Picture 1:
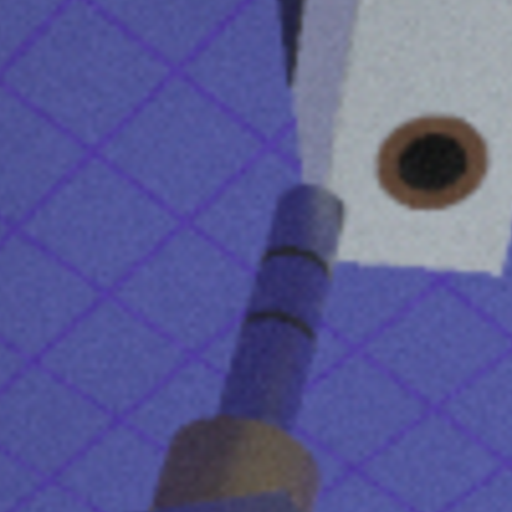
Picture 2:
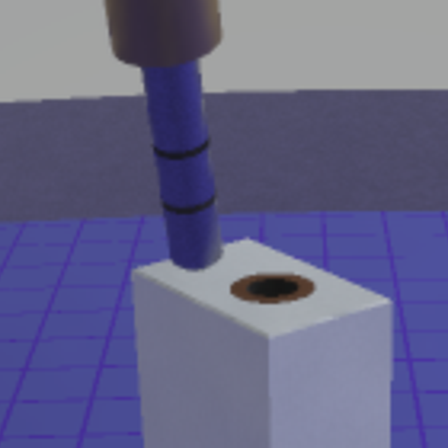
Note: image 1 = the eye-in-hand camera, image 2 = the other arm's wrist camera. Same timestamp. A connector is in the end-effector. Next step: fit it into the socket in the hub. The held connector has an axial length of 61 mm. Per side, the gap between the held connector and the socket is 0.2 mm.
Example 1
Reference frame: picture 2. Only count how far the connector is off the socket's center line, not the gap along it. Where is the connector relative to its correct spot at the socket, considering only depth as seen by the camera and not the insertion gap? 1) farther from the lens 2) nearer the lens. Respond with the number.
2

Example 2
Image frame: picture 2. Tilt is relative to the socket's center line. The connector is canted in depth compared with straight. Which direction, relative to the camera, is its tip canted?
Away from the camera

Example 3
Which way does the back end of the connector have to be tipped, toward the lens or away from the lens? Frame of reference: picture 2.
Away from the lens

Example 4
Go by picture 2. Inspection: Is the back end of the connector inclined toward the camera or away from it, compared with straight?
The back end is inclined 16.7° toward the camera.

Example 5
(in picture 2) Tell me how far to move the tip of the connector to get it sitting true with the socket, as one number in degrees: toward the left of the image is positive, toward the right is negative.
3.9°

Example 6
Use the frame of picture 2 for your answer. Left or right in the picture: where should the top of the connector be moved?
Right

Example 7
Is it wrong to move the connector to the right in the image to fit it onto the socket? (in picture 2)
No
